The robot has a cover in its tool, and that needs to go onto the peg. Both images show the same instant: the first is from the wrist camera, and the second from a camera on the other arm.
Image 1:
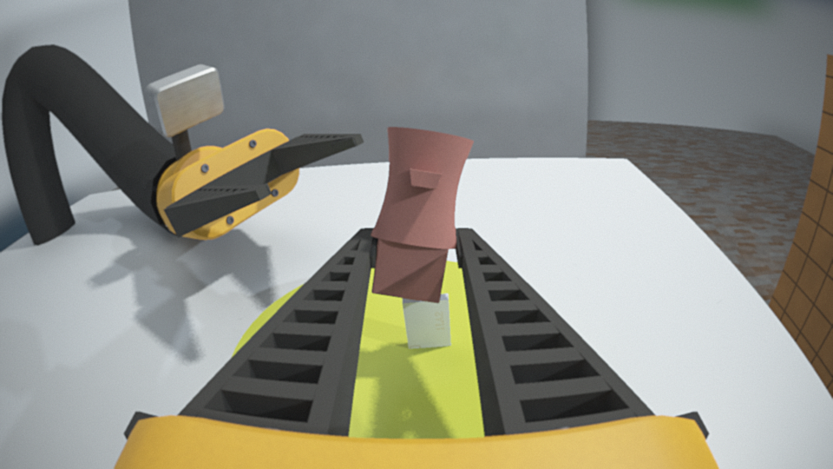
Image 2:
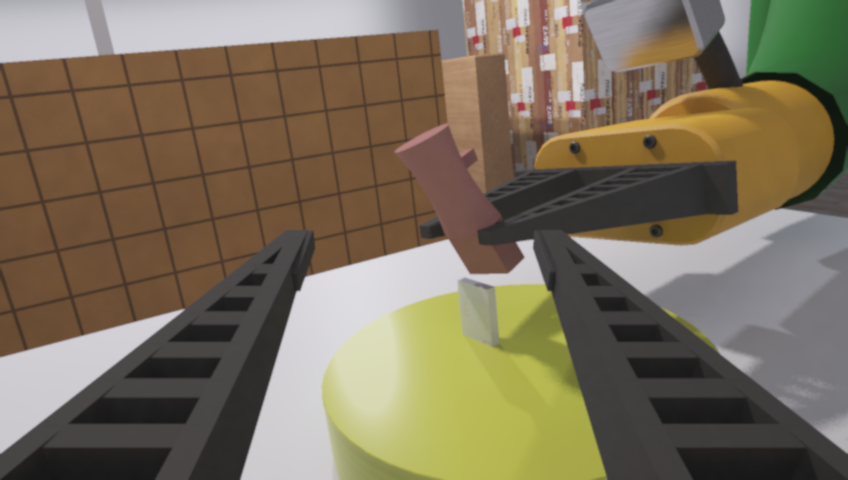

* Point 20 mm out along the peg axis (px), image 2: [470, 225]
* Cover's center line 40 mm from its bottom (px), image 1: [426, 161]
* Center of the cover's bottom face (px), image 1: [405, 294]
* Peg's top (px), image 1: [425, 298]
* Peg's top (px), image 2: [475, 283]
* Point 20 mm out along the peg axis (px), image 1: [419, 243]

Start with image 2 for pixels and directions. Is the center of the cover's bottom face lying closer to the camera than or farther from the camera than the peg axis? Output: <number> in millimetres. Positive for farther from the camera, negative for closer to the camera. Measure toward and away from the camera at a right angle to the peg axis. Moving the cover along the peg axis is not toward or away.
-1.0

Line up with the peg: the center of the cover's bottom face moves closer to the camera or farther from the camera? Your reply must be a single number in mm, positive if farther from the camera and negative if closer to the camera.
1.0
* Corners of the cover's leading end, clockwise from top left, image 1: [373, 285], [437, 295], [439, 304], [370, 293]
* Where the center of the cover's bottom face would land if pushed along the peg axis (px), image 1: [407, 309]
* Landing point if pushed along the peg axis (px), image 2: [498, 282]

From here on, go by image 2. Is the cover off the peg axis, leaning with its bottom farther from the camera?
Yes

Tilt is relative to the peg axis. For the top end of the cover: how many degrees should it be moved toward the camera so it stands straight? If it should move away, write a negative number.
-3°
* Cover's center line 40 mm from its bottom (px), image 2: [434, 161]

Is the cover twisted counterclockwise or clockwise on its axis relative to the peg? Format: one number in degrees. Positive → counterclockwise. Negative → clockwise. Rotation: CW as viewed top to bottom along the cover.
0
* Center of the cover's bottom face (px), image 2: [496, 266]

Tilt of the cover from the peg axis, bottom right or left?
Right
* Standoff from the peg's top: 5.6 mm

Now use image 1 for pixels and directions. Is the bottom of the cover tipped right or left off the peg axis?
Left

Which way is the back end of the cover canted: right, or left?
It's canted right.

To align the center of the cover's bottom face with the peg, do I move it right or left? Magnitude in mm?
Right, 5.9 mm

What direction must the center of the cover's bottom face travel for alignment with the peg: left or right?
Right
